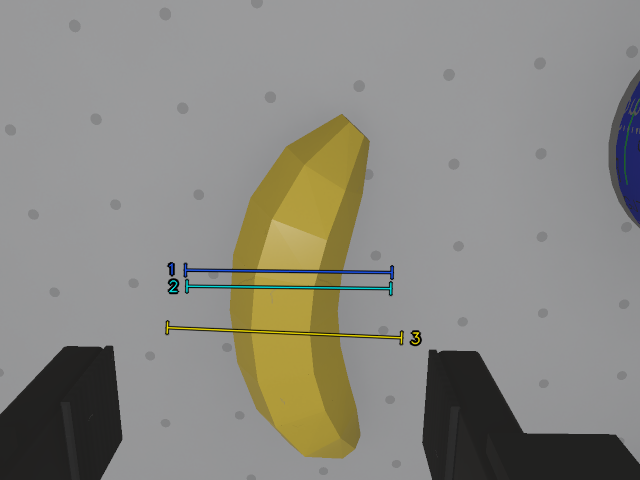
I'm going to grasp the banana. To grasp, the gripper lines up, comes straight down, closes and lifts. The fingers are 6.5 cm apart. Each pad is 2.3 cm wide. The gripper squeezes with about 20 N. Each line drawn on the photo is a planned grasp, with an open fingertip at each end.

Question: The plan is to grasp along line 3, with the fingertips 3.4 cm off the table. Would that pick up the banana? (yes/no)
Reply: no
